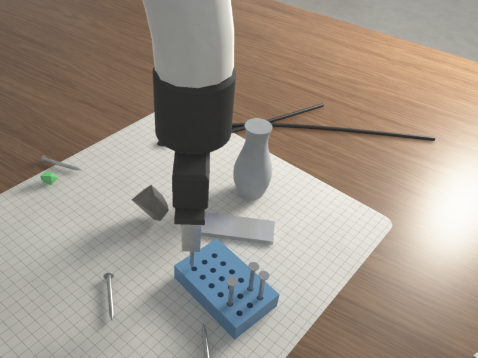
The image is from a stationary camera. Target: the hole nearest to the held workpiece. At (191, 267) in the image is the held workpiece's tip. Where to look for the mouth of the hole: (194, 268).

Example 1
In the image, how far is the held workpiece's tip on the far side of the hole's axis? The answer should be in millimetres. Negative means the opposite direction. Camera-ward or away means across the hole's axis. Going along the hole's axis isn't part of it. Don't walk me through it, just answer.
1.1

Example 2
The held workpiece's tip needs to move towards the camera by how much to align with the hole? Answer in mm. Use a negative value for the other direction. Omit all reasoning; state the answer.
1.1

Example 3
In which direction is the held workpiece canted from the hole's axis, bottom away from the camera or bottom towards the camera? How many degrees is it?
4° away

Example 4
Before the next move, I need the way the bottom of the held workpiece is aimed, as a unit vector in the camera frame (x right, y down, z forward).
[-0.09, 0.71, 0.70]

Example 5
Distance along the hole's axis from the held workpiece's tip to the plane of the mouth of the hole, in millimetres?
1.1 mm

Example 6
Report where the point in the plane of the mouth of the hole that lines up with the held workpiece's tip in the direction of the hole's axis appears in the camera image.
(191, 267)
